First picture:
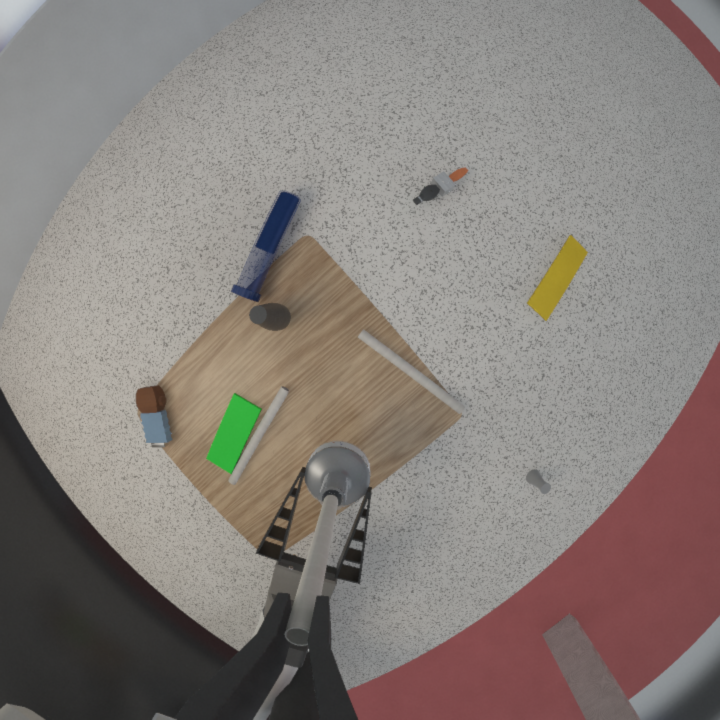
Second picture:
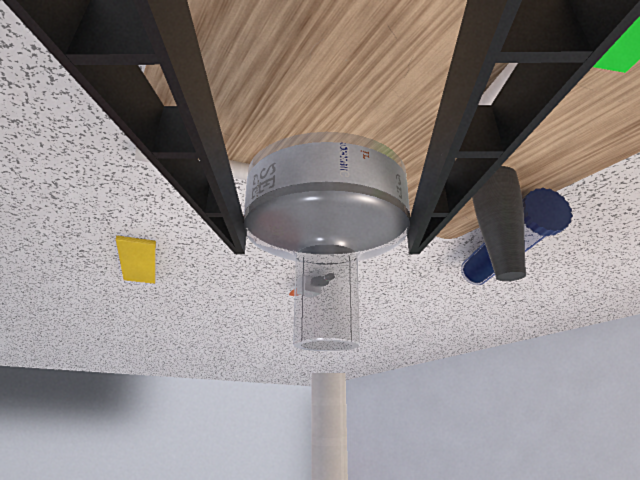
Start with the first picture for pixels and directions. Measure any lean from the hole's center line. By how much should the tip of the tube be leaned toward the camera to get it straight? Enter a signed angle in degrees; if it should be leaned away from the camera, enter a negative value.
5°
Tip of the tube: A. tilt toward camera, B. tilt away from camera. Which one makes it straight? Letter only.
A
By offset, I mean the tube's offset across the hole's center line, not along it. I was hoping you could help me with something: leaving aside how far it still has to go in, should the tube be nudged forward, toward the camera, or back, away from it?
back
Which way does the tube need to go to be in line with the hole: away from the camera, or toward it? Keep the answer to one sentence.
It needs to go away from the camera.
